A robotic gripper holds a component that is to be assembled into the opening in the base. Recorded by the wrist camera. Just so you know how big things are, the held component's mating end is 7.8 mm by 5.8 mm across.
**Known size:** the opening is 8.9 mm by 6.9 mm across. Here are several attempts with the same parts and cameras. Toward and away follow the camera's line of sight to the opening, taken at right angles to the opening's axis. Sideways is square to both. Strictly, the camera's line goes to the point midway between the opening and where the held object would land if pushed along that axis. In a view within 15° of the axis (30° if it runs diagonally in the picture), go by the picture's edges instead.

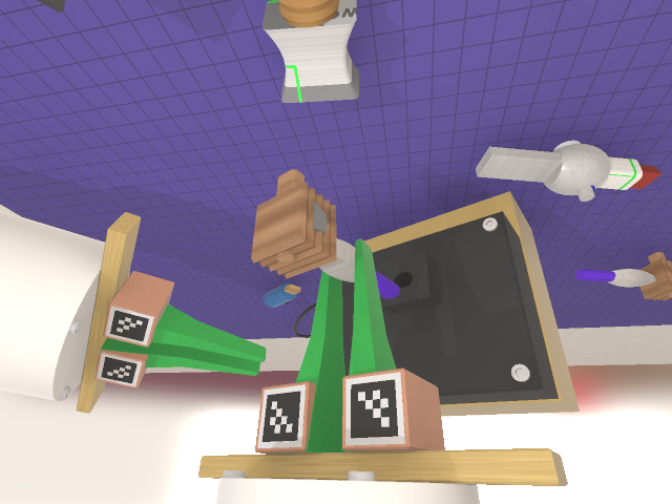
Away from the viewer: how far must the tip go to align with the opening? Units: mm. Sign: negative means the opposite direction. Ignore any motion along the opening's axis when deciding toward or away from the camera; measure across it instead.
7

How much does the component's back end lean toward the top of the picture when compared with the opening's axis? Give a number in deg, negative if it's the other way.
0

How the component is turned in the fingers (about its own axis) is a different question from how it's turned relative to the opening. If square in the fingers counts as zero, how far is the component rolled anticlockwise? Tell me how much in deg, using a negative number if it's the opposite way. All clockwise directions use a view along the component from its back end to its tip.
0

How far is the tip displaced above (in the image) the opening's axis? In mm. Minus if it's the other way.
-7

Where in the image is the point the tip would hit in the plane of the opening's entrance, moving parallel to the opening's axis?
(405, 300)

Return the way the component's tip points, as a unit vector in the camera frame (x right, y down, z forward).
[0.60, 0.39, 0.70]

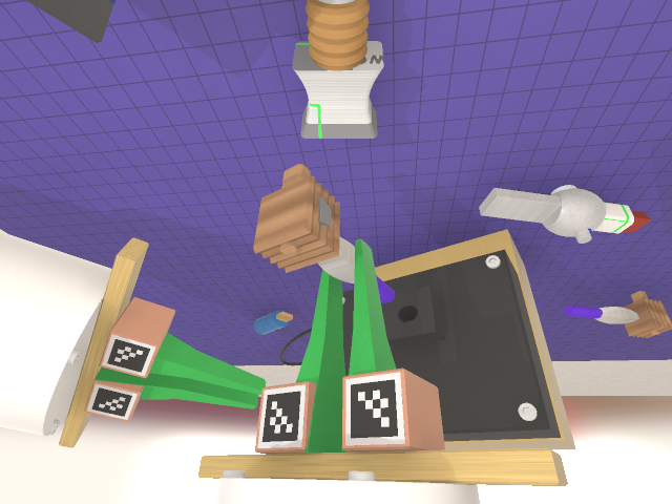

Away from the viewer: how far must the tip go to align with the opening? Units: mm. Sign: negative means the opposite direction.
0

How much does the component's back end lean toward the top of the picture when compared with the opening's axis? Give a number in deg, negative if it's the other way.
0

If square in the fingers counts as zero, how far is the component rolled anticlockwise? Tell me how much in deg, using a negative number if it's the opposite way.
0

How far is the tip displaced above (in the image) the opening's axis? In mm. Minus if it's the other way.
0

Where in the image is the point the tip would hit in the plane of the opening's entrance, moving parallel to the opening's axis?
(407, 313)

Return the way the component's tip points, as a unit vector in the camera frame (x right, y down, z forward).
[0.55, 0.45, 0.70]

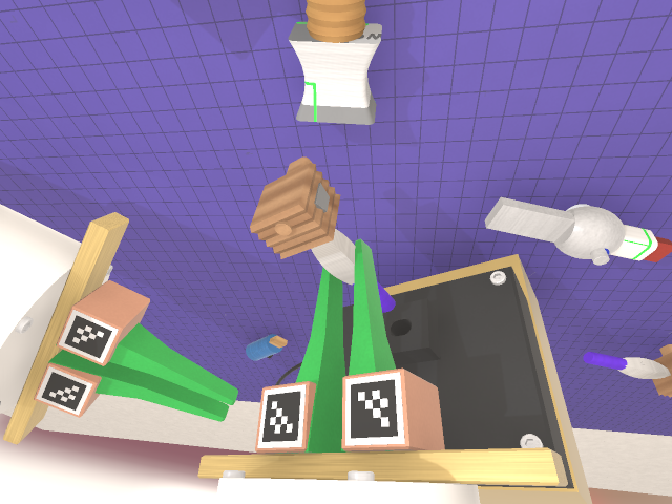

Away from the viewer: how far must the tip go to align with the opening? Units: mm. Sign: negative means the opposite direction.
-4

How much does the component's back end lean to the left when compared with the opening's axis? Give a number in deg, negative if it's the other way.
1

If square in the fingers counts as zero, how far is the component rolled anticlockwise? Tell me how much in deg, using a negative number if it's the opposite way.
0

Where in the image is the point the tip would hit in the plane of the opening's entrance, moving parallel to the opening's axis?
(397, 317)

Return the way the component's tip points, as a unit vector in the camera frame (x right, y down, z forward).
[0.55, 0.58, 0.59]
